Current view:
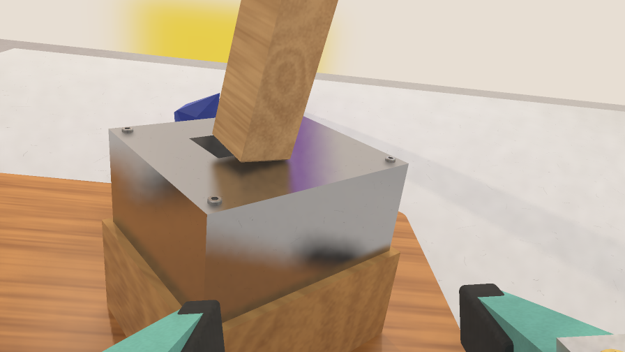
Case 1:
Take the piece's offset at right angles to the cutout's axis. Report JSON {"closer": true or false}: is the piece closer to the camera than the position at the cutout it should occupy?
{"closer": true}

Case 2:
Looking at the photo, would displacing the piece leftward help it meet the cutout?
Yes

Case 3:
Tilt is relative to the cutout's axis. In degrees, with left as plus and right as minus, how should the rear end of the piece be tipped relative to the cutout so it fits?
+9°

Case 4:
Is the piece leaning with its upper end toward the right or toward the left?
Its upper end is leaning toward the right.

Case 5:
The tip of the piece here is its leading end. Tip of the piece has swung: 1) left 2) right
1

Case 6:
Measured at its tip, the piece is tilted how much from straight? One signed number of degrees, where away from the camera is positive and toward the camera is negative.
+4°
